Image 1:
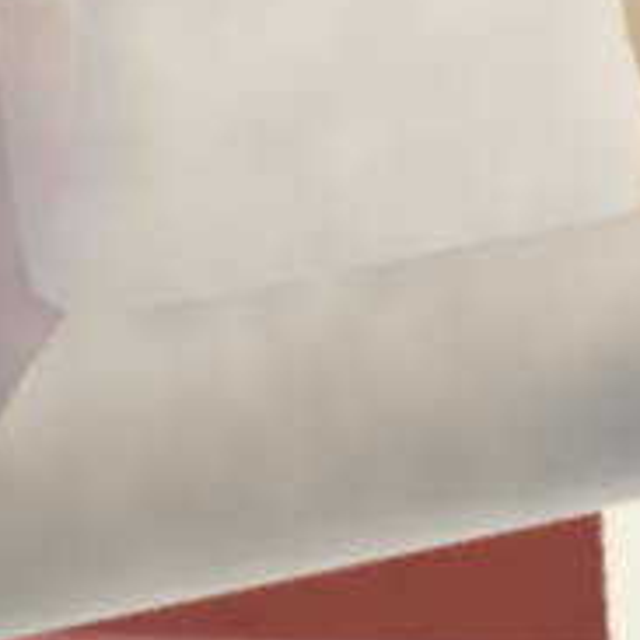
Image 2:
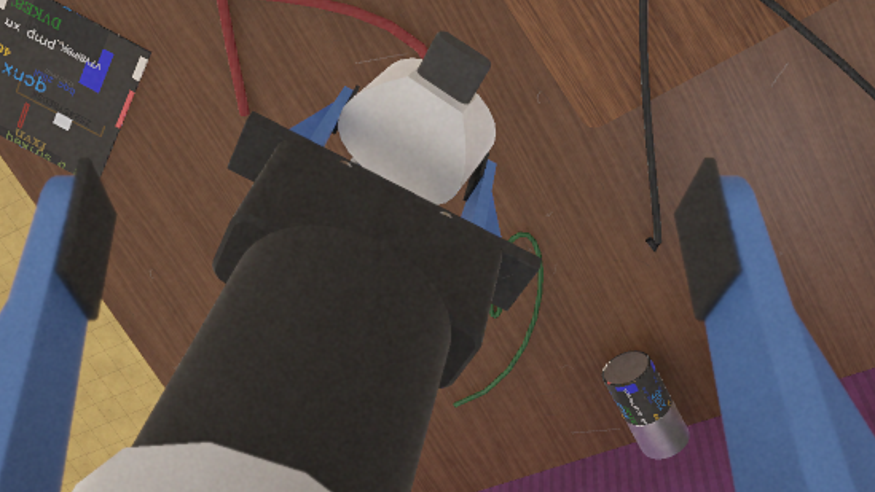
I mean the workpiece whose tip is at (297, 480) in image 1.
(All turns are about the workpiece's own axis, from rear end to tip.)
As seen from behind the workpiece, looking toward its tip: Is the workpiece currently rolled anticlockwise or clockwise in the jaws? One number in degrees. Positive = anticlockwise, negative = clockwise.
+12.2
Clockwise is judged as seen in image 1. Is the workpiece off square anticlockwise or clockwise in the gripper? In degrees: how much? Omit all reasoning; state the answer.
anticlockwise, 12.2°
